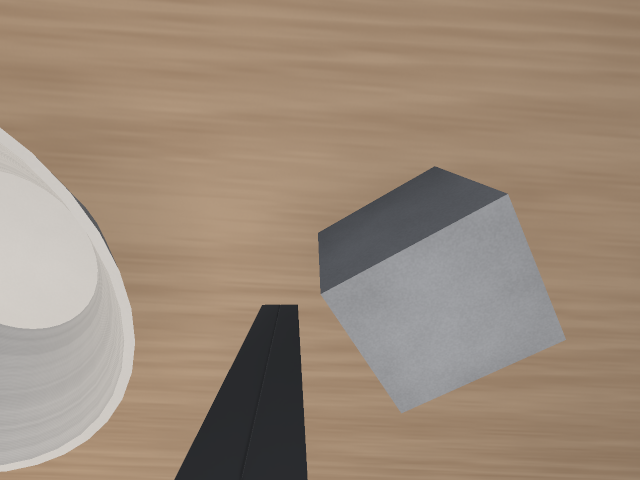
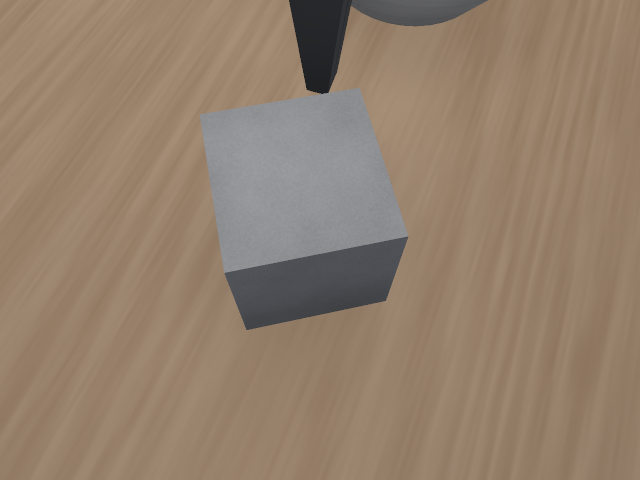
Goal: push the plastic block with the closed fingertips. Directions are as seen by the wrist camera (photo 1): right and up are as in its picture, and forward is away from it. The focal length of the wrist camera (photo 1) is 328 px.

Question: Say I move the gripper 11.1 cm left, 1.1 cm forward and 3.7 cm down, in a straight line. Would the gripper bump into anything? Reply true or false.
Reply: true
